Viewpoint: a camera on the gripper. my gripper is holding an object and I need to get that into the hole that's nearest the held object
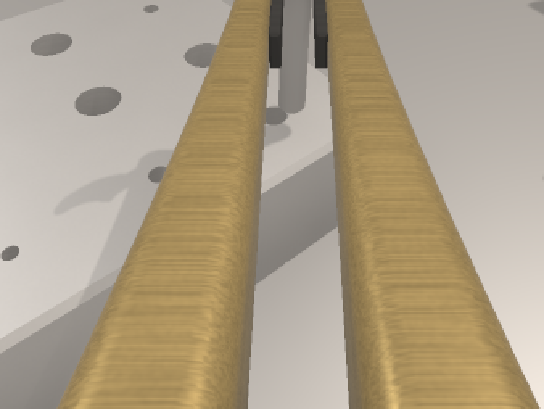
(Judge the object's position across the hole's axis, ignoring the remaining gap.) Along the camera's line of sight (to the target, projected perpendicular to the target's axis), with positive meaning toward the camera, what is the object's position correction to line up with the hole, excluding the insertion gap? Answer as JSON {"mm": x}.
{"mm": -5}
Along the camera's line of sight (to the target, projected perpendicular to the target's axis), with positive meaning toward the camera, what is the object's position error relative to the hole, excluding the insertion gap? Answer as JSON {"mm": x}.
{"mm": 5}
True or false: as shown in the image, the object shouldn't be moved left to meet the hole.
False
